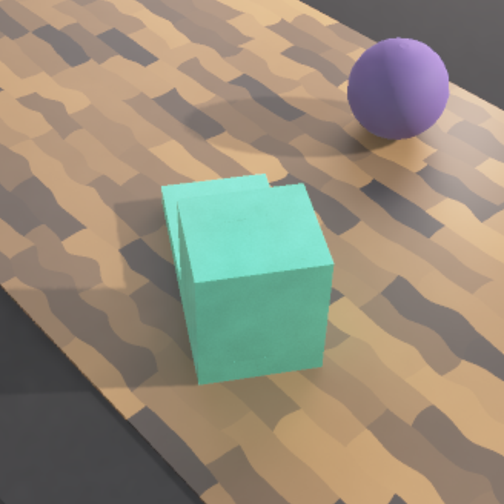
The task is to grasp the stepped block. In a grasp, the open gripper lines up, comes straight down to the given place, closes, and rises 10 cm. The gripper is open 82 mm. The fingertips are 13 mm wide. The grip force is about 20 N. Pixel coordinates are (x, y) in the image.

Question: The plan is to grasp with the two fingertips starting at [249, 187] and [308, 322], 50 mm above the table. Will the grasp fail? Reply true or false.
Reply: false
